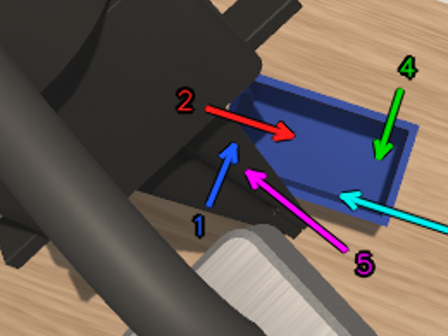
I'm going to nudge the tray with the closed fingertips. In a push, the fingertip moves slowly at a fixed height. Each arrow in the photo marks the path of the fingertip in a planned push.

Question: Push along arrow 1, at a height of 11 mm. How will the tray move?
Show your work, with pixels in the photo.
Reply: The push goes from (209, 204) to (233, 146).
In the photo, it goes mostly up.
The center of mass is at (318, 147).
The push's line passes left of the center of mass.
Pushing up, left of the center of mass, turns it clockwise.
Answer: It slides, and turns clockwise by about 15° (seen from above).
